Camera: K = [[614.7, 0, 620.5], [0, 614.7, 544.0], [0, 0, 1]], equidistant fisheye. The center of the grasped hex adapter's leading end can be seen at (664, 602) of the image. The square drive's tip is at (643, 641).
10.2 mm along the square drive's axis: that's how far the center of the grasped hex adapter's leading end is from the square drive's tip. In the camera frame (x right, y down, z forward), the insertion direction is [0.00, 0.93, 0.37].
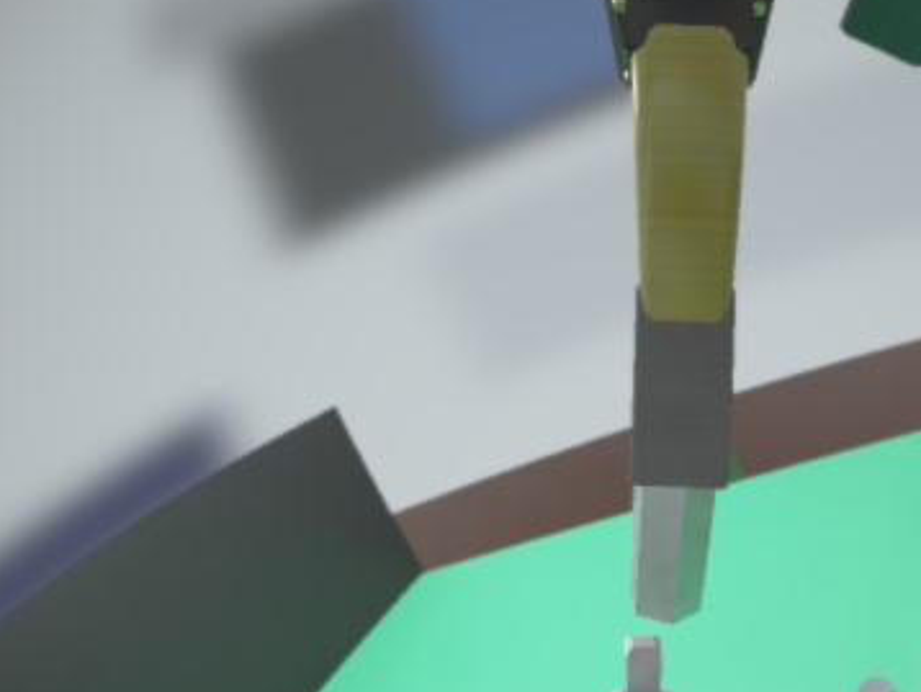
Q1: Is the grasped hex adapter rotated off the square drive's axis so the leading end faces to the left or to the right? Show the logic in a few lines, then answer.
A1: Leading end at (664, 602)
30 mm back along its center line: (673, 495)
If it were straight, that would be at (668, 486)
The difference has a component of 5.4 px to the right
At about 4.37 px/mm, that's 5.4 / 4.37 = 1.2 mm
Its rear end leans asin(1.2 / 30) = 2° that way, so its leading end points to the left
=> Left

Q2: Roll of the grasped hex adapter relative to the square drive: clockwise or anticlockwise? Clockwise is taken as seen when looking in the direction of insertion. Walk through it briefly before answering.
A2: Across its leading end, its midline runs from (631, 593) to (698, 611)
Matched to the square drive, that would run from (629, 601) to (699, 602)
So it's rolled about 22° clockwise
=> Clockwise

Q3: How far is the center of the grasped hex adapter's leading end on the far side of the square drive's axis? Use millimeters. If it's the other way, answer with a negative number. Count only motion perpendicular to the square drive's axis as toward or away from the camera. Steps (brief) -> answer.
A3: Leading end at (664, 602), square drive at (643, 641)
Gap along the axis ≈ 10.2 mm
Pushed straight on, it lands at (663, 637)
Its miss has a component of 4.4 px further from the camera
Scale that way ≈ 1.96 px/mm
Offset = 4.4 / 1.96 = 2.2 mm
=> 2.2

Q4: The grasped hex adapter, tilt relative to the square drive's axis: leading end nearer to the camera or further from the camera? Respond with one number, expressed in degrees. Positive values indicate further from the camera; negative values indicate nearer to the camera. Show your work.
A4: If it were straight, the grasped hex adapter would be seen about 63° from end-on
It's seen about 53° from end-on
Its rear end leans 63 - 53 = 10° nearer to the camera, so its leading end points further from the camera
=> 10

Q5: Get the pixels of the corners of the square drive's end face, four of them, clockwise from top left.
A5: (627, 633), (657, 633), (659, 649), (628, 649)

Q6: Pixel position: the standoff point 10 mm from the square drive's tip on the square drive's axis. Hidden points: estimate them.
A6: (644, 606)

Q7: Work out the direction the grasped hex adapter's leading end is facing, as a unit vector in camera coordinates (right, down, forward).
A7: [-0.03, 0.85, 0.53]

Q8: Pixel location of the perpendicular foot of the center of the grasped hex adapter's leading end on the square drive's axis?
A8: (644, 605)
